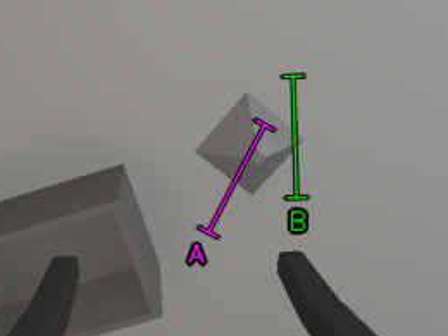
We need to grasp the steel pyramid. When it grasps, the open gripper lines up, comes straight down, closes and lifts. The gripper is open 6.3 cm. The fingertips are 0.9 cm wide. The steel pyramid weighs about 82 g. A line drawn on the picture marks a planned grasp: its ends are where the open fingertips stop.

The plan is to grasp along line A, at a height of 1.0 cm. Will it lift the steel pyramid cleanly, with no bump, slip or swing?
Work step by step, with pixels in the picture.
Open fingertips: (208, 232) and (264, 125)
Way in: clear.
The fingers overlap it by 0.7 cm from their tips.
They meet a corner or a slope.
That's too steep for friction to hold.
Answer: No
